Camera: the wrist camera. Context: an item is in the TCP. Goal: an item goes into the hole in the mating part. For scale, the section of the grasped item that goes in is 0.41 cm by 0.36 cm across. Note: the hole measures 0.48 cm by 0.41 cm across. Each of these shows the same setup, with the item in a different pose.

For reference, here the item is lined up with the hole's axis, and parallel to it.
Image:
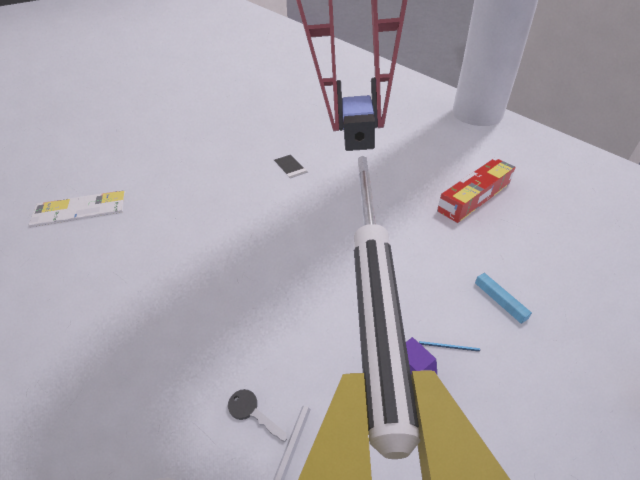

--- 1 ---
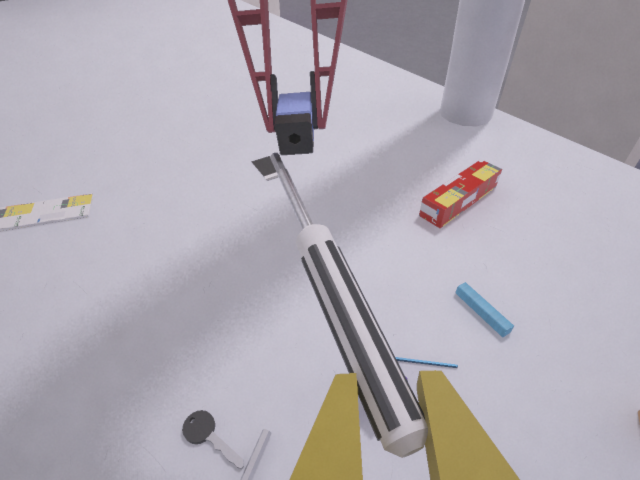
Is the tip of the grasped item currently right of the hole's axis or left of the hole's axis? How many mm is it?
6.7 mm left
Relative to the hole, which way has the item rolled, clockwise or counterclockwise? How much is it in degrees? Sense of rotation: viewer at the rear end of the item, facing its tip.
18 deg counterclockwise

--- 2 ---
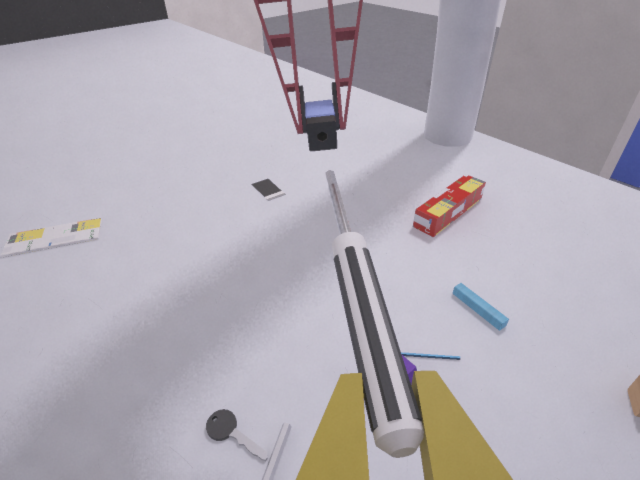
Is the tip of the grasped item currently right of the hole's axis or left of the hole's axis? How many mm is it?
1.3 mm right

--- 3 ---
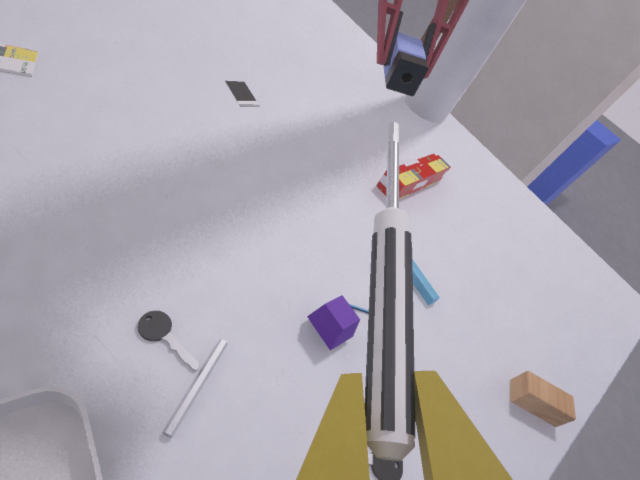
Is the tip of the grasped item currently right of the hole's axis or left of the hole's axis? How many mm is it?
7.7 mm left
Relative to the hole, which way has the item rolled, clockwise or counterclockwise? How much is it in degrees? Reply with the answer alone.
22 deg counterclockwise
